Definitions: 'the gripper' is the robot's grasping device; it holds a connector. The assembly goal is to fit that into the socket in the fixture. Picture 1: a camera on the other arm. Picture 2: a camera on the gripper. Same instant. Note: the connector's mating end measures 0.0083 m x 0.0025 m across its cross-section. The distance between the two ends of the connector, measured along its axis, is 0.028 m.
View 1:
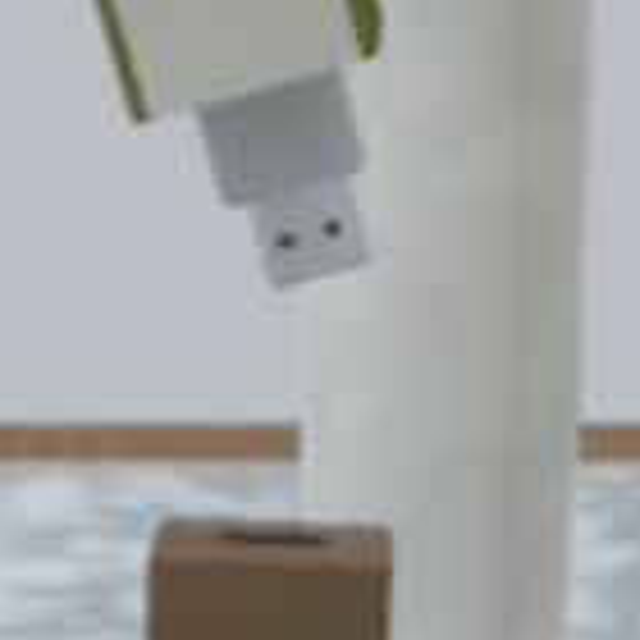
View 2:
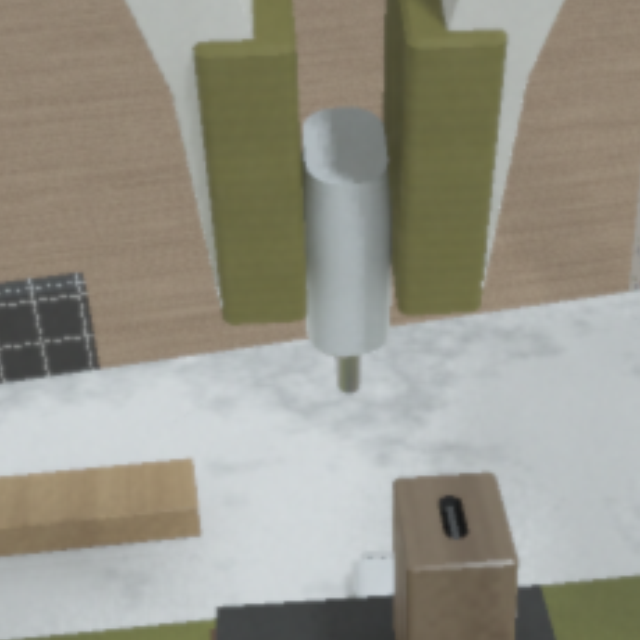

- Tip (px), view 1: (321, 273)
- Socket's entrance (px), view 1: (273, 539)
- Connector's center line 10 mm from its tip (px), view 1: (285, 146)
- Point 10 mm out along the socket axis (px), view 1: (277, 408)
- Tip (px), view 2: (347, 365)
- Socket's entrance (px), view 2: (453, 517)
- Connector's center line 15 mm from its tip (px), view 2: (345, 256)
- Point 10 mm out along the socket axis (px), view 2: (454, 440)
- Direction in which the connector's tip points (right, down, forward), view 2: [-0.01, 0.52, 0.86]
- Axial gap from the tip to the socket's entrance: 18.3 mm
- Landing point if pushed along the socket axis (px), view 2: (352, 509)
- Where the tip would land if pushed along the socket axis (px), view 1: (313, 506)
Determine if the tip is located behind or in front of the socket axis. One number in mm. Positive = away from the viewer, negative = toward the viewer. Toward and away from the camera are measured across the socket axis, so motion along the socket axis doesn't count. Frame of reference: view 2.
1.7
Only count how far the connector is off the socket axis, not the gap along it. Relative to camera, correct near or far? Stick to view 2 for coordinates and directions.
Near
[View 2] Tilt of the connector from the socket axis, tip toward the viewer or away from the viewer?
Away
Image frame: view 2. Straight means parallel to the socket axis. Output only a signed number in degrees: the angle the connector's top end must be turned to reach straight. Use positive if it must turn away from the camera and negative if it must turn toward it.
18
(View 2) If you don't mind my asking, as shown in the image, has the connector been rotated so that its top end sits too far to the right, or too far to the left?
Its top end sits 2° too far to the right.
